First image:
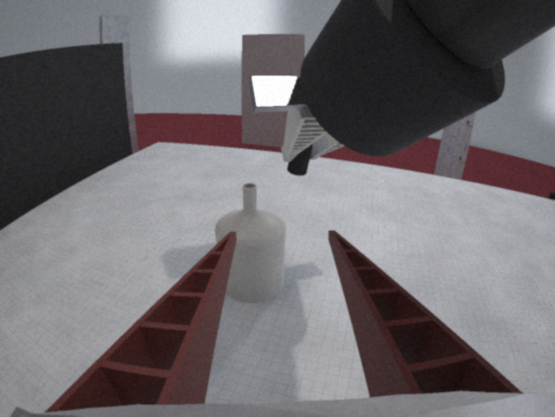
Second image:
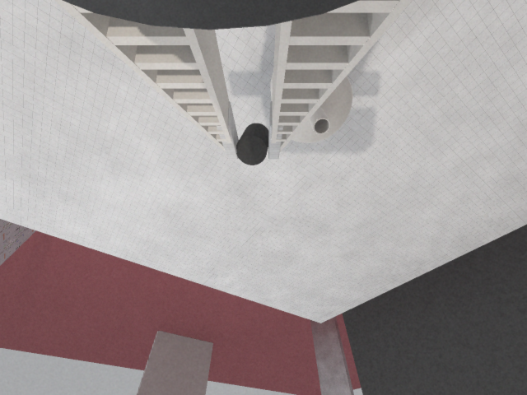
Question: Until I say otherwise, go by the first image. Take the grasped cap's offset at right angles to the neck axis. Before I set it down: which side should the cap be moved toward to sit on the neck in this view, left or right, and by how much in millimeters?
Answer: Left, 37.2 millimeters
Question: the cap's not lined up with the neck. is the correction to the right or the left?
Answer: to the left
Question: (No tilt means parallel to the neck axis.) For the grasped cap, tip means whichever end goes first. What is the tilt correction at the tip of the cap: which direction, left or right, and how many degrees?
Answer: Right, 7.5°
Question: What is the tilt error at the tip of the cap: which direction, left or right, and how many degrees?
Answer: Left, 7.5°
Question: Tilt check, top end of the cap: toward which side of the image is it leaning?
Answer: Right
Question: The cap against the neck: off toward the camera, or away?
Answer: away
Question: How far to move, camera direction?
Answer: 16.3 mm toward the camera.
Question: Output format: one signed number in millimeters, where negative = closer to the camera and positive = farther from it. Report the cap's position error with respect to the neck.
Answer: 16.3
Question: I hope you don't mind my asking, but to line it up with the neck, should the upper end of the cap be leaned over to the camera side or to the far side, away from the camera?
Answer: Far side
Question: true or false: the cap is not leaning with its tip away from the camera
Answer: false
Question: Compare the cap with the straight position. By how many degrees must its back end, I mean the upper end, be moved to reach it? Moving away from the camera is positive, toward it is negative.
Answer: +5.6°
